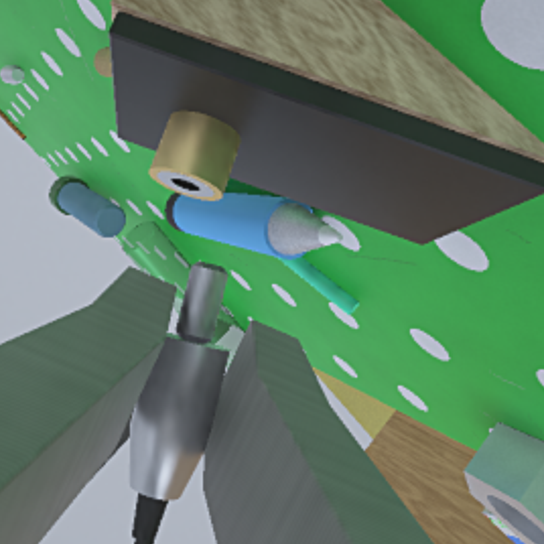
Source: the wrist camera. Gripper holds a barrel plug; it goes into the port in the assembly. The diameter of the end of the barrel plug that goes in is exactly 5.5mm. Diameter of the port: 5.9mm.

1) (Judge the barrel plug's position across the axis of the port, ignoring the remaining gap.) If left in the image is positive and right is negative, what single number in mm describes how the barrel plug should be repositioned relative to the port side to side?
+8.4 mm
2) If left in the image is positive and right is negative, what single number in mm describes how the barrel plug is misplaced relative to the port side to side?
-8.4 mm
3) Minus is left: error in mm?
8.4 mm
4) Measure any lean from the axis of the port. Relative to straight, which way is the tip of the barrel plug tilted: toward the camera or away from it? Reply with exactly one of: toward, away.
toward
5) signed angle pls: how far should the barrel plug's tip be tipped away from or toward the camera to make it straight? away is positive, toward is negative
+7°
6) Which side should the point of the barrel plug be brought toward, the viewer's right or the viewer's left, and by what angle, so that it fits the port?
The viewer's right, 5°
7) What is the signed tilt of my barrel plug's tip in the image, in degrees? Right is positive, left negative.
-5°
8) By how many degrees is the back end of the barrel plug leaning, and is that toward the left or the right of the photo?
5°, toward the right.
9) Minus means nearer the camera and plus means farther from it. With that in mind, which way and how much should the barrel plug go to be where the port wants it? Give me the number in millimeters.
+25.6 mm
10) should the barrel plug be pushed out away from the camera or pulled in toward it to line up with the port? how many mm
pushed out away from the camera, 25.6 mm
